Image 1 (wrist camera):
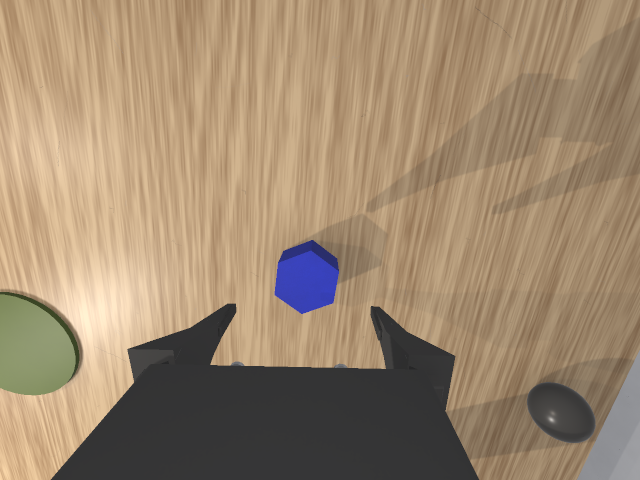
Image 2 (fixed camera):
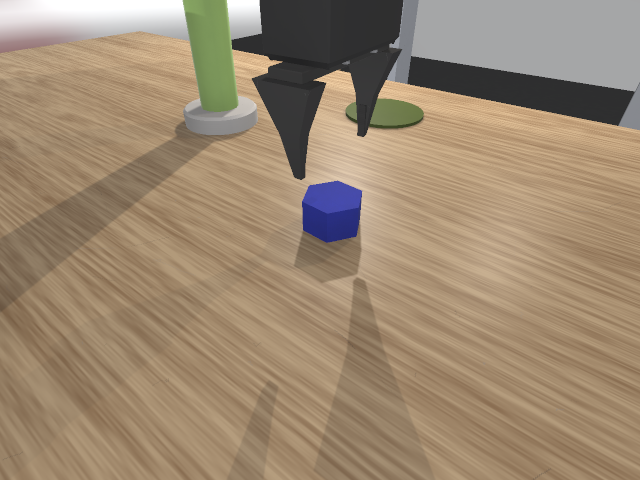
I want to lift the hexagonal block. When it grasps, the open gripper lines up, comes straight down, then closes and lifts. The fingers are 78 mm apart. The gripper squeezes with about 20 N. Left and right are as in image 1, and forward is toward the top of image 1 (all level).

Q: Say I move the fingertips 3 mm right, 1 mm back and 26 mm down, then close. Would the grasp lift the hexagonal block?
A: No
